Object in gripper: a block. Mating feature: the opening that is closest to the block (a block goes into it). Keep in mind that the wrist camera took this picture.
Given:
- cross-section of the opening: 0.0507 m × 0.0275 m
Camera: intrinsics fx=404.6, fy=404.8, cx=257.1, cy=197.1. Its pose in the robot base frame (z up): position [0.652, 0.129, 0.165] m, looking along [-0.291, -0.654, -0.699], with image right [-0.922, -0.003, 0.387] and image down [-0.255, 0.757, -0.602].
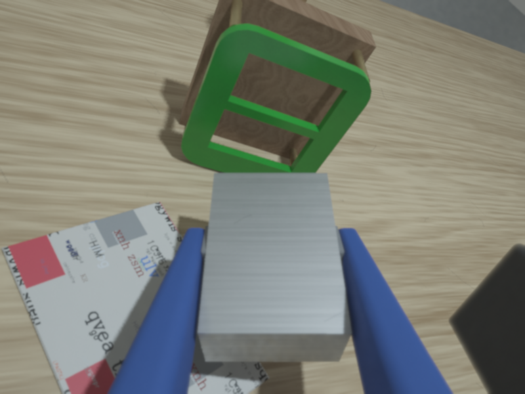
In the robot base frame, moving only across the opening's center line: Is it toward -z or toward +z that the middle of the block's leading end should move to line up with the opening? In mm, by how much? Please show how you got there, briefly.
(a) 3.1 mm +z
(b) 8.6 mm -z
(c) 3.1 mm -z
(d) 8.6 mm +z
Move to the right ≈ -4.4 mm, along [-0.91, 0.00, 0.41]
Move further from the camera ≈ 7.5 mm, along [-0.41, 0.00, -0.91]
z: -4.4 × 0.41 + 7.5 × -0.91 = -8.6 mm
Final answer: b
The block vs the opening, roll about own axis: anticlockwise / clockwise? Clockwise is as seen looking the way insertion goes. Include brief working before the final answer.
Across its leading end, its midline runs from (216, 192) to (323, 192)
Matched to the opening, that would run from (219, 178) to (317, 206)
So it's rolled about 23° anticlockwise
Final answer: Anticlockwise
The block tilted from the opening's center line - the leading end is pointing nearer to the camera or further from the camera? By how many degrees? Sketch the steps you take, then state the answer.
If it were straight, the block would be seen about 49° from end-on
It's seen about 49° from end-on
Its tail end leans 49 - 49 = 0°
Final answer: 0°
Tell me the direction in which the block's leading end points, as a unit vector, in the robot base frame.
[0.00, -1.00, 0.00]
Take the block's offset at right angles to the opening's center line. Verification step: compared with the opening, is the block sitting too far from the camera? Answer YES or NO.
NO
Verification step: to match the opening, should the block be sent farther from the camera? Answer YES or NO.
YES
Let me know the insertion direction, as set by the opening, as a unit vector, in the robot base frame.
[0.00, -1.00, 0.00]
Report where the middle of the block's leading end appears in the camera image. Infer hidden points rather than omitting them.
(269, 192)
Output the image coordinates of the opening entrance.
(260, 143)
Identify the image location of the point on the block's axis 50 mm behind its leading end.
(272, 292)
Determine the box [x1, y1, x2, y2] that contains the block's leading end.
[214, 172, 327, 210]
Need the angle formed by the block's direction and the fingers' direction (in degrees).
16°
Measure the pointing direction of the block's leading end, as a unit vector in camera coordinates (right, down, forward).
[0.00, -0.76, 0.65]
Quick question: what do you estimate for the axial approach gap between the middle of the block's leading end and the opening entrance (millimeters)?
42.2 mm
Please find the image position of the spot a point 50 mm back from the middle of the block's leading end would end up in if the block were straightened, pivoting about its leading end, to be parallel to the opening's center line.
(272, 292)
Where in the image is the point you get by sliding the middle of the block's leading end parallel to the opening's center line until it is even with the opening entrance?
(268, 132)
